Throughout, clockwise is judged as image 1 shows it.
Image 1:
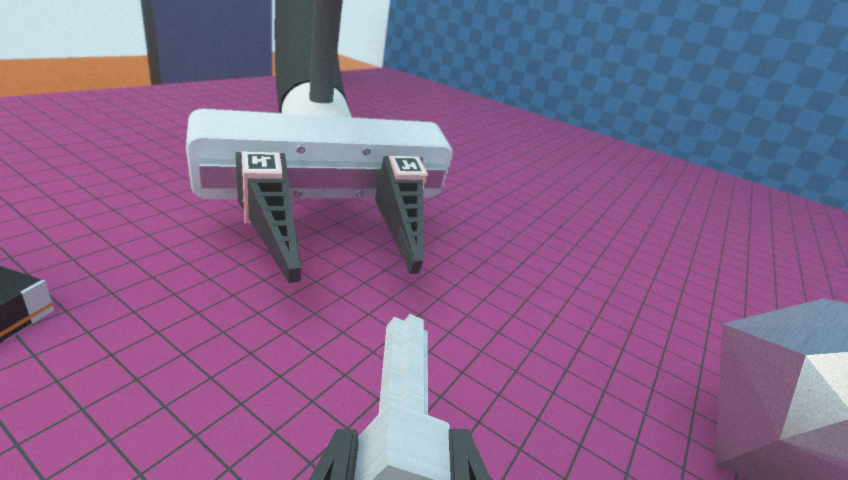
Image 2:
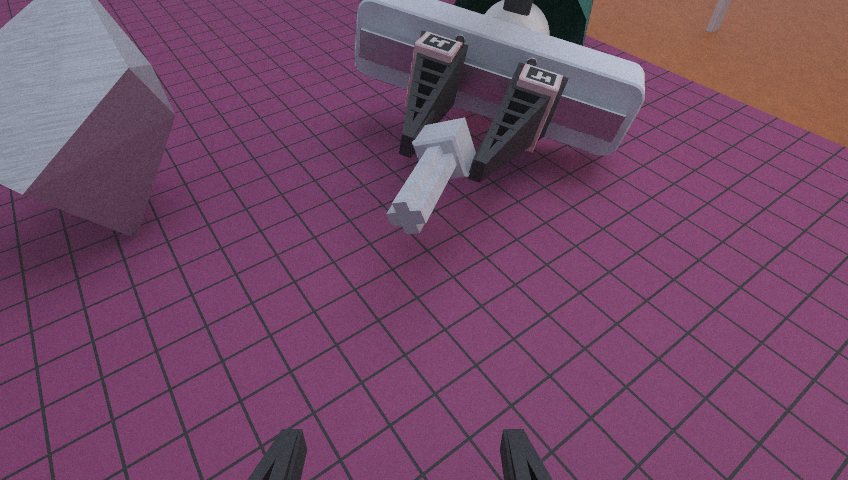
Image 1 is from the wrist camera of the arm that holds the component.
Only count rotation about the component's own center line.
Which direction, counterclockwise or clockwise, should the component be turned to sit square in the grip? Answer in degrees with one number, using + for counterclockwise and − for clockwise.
31
